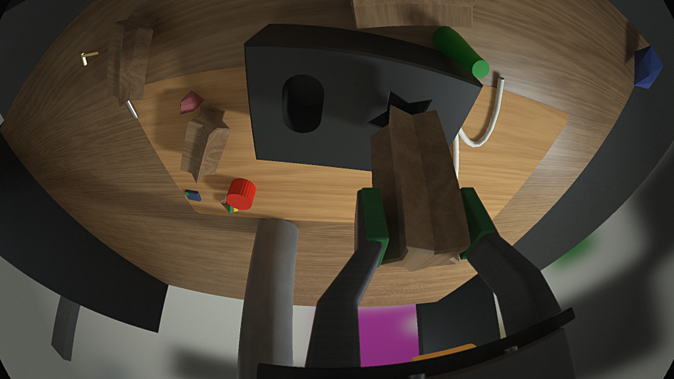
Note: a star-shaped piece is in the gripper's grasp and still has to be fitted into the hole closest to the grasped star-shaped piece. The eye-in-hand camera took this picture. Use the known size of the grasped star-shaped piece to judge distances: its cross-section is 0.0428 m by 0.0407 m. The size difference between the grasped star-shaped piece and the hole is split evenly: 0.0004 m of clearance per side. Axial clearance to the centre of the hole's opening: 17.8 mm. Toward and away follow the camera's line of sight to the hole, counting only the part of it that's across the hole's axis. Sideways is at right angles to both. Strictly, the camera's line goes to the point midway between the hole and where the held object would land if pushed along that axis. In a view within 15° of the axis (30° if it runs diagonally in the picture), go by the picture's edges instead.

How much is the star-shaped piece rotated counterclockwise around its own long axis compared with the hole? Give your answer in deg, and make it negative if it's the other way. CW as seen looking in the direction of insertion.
+7
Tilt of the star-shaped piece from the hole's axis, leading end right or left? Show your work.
Leading end at (406, 129)
50 mm back along its center line: (418, 202)
If it were straight, that would be at (425, 196)
The difference has a component of 8.8 px left
At about 2.1 px/mm, that's 8.8 / 2.1 = 4.2 mm
Its back end leans asin(4.2 / 50) = 5° that way, so its leading end points right
So: Right
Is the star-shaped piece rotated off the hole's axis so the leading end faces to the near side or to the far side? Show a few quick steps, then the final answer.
If it were straight, the star-shaped piece would be seen about 39° from end-on
It's seen about 45° from end-on
Its back end leans 45 - 39 = 6° to the far side, so its leading end points to the near side
So: Near side
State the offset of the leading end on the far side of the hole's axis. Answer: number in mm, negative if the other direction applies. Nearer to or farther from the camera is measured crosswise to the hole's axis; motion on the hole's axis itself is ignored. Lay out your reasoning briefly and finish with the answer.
Leading end at (406, 129), hole at (402, 119)
Gap along the axis ≈ 17.8 mm
Pushed straight in, it lands at (401, 113)
Its miss has a component of 6.8 px to the near side
Scale that way ≈ 1.22 px/mm
Offset = 6.8 / 1.22 = 5.6 mm
So: -5.6
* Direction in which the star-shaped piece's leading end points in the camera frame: [0.06, -0.85, 0.52]
